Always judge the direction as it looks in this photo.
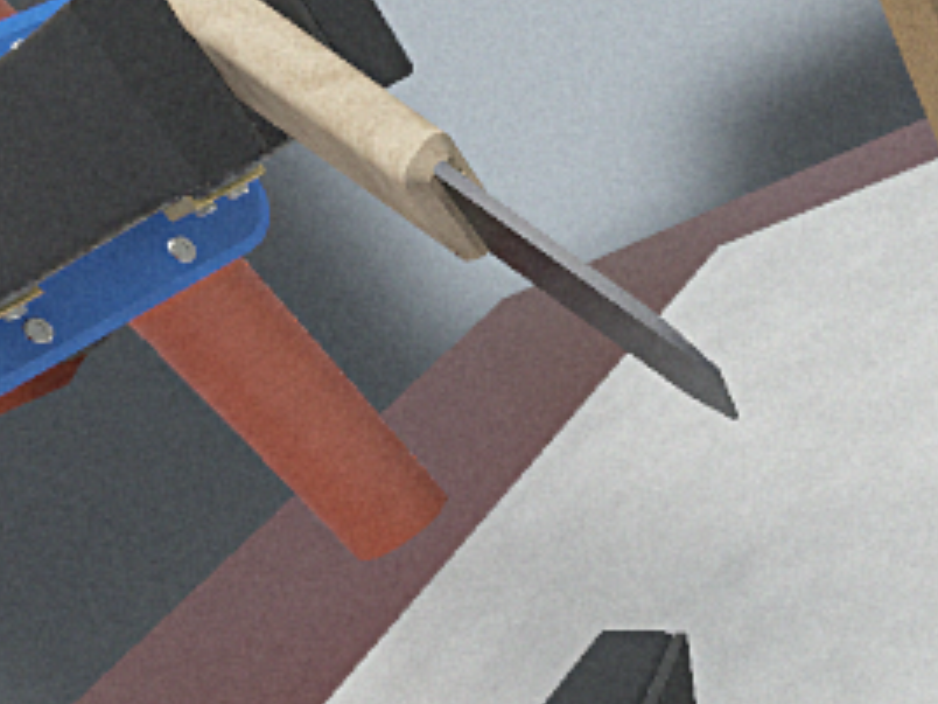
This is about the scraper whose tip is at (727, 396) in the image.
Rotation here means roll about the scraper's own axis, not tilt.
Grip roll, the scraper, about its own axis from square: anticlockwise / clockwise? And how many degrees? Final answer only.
anticlockwise, 24°
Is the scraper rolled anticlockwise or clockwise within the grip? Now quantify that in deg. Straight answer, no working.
anticlockwise, 24°
